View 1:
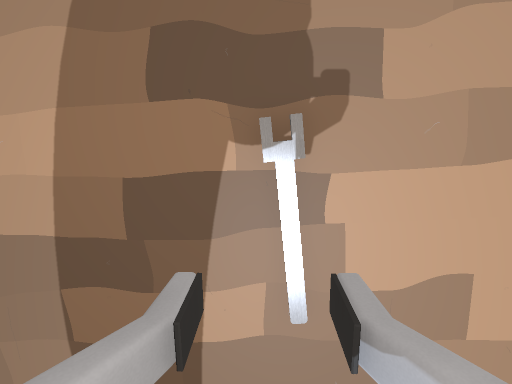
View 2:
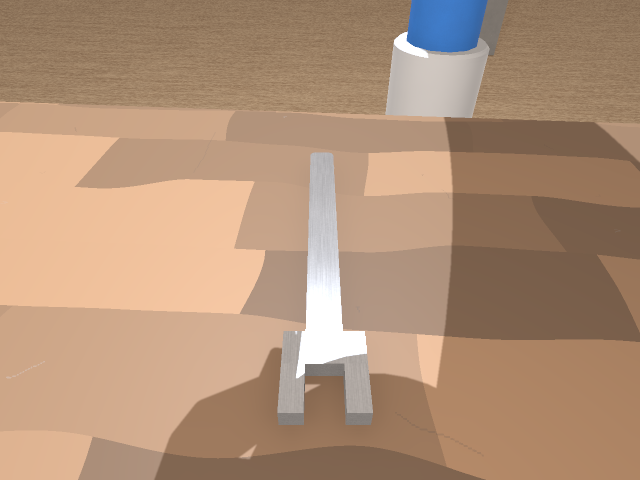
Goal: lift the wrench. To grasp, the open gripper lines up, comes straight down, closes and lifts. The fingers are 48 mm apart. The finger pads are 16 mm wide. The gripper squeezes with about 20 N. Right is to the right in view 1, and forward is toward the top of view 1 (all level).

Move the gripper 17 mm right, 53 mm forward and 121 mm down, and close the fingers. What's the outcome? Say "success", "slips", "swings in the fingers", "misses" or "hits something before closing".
success

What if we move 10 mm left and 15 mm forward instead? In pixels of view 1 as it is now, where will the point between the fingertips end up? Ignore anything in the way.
(239, 255)

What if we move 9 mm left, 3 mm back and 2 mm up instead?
(241, 303)

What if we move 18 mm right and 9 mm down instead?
(309, 280)

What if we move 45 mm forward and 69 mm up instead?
(269, 258)

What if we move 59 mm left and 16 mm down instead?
(129, 270)

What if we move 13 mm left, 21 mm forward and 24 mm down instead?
(235, 220)

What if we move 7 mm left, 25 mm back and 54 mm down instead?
(253, 280)

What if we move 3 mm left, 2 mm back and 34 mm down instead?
(260, 259)
